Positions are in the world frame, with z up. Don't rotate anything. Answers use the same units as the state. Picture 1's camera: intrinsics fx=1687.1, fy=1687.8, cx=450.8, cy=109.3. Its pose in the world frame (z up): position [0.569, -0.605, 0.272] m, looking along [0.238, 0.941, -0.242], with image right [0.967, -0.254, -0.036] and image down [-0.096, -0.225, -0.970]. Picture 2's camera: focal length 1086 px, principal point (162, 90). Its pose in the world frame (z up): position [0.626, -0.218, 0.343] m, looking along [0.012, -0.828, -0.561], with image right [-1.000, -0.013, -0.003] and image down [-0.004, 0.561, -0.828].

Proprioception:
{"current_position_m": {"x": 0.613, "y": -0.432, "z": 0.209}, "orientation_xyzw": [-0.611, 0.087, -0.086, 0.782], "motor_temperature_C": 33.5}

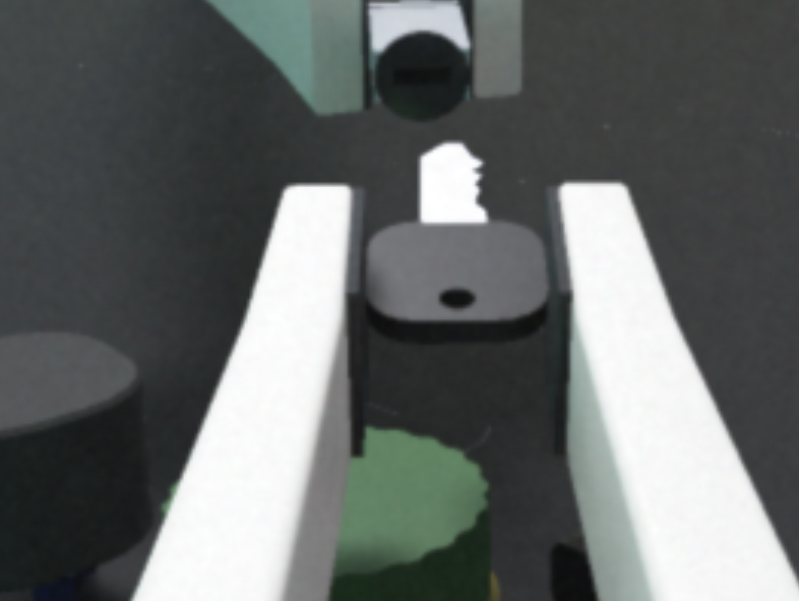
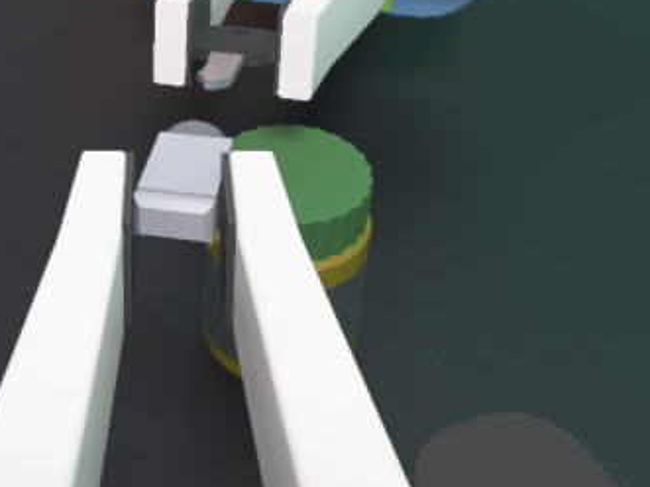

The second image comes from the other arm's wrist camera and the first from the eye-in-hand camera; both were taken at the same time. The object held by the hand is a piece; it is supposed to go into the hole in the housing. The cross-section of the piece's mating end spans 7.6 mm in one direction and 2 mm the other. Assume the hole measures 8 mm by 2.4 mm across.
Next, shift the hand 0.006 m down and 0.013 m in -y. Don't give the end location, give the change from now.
{"x": 0.000, "y": -0.013, "z": -0.006}
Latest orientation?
[-0.611, 0.087, -0.086, 0.782]
